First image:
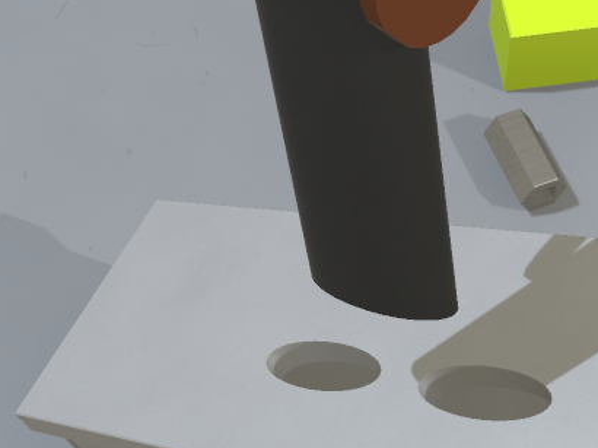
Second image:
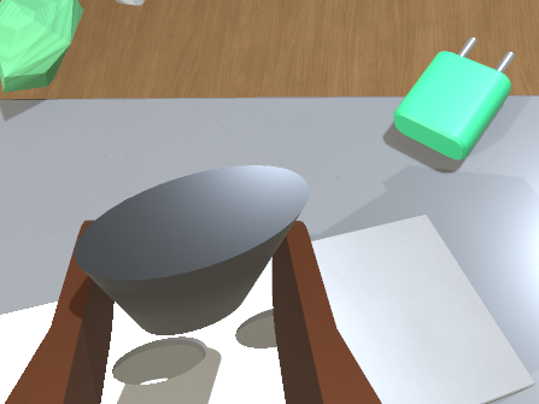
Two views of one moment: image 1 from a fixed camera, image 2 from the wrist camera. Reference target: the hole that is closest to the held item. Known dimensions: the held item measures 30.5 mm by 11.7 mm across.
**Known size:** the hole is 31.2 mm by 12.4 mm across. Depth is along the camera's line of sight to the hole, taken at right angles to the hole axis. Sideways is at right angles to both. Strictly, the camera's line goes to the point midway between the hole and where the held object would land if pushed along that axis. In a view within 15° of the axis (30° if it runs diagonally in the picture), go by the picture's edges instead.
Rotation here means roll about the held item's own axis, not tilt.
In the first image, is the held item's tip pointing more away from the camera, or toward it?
away

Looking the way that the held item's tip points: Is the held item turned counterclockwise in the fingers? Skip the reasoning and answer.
yes

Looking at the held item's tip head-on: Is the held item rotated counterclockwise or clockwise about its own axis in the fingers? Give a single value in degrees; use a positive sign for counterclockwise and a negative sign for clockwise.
-17.7
